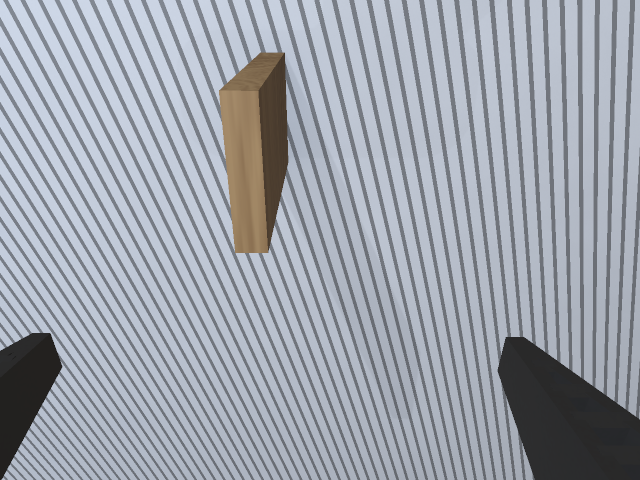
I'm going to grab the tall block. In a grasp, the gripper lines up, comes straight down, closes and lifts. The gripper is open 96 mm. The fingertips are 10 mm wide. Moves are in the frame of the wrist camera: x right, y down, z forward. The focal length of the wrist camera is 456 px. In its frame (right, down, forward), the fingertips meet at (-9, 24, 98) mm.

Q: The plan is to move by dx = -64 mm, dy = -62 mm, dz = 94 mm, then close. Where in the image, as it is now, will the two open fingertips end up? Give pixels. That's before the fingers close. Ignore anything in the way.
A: (32, 149) and (259, 150)

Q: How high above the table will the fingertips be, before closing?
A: 77 mm

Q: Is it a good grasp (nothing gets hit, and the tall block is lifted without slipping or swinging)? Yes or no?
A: No

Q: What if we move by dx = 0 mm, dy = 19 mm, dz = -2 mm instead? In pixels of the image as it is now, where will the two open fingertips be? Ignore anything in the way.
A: (50, 441) and (505, 446)

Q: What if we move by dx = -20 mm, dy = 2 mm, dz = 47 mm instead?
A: (78, 321) and (379, 324)

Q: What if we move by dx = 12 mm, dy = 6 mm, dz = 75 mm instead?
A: (201, 318) and (453, 320)
